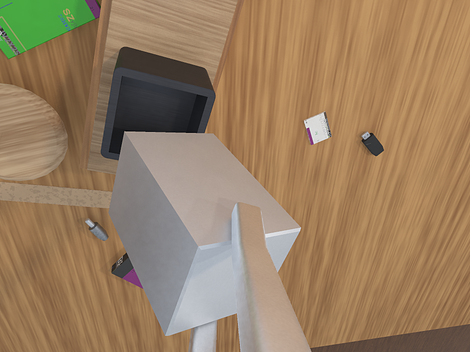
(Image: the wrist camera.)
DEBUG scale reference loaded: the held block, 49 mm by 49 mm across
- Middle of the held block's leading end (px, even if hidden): [160, 171]
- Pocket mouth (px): [157, 125]
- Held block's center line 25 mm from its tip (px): [180, 200]
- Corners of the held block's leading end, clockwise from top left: [125, 132], [210, 134], [188, 202], [109, 210]
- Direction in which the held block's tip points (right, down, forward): [-0.51, -0.58, 0.64]
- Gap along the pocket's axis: 42 mm
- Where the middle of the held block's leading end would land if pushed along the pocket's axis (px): [159, 136]
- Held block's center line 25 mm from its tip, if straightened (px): [161, 199]
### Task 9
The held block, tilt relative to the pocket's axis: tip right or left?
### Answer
Left
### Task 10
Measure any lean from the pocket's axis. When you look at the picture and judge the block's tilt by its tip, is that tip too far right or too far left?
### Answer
The tip is too far left.
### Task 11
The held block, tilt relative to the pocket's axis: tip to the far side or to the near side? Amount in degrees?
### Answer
6° to the near side
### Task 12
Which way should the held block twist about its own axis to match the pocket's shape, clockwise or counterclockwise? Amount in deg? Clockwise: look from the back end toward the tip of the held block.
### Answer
0°
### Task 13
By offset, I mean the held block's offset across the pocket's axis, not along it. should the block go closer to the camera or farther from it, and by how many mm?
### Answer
closer to the camera, 7 mm
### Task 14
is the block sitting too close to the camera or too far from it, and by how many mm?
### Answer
too far from the camera, 7 mm
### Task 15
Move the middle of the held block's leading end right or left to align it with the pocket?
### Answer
Left
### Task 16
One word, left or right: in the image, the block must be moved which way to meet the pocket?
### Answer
left
